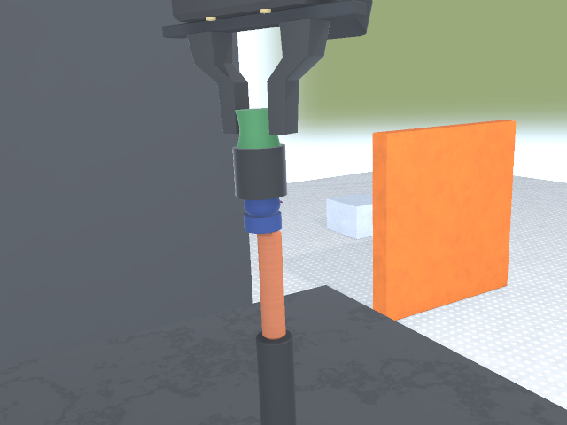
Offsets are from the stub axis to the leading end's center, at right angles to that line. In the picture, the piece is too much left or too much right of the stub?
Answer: Too much left
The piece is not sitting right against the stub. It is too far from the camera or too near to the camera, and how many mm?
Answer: Too near to the camera, by 9.9 mm.
